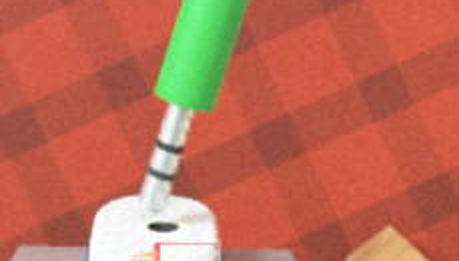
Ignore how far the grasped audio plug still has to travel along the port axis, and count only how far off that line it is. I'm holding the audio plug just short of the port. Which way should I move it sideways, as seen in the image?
Right.

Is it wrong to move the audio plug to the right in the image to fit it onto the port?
No

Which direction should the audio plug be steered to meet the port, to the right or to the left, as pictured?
It should be steered to the right.

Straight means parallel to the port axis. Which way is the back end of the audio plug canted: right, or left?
It's canted right.

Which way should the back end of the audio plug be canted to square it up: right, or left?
It should be canted left.

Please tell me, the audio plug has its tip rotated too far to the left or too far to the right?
Too far to the left.
